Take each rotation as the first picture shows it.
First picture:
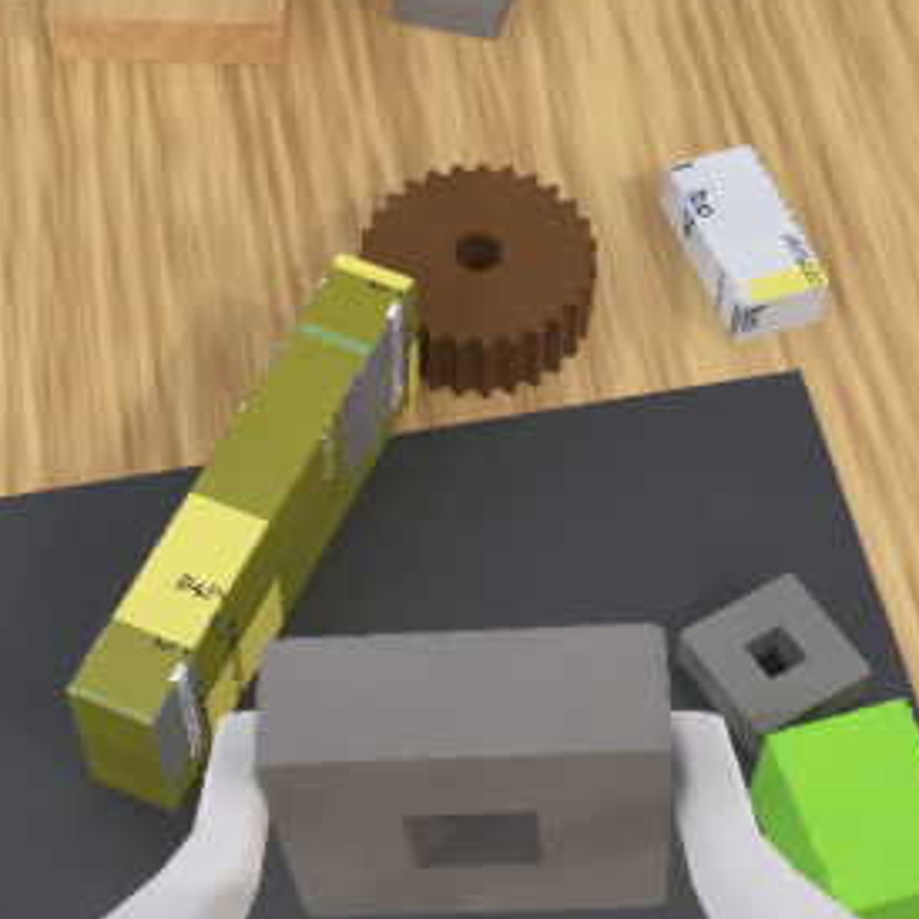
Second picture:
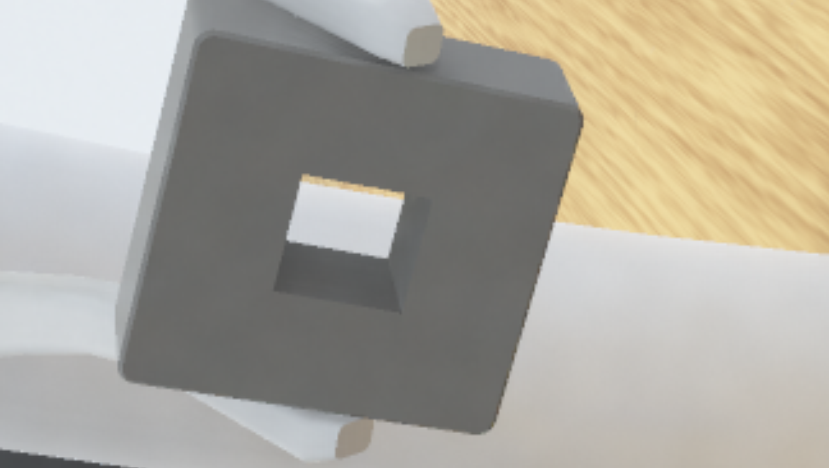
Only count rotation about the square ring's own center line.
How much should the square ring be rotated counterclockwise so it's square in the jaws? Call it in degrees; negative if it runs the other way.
-5
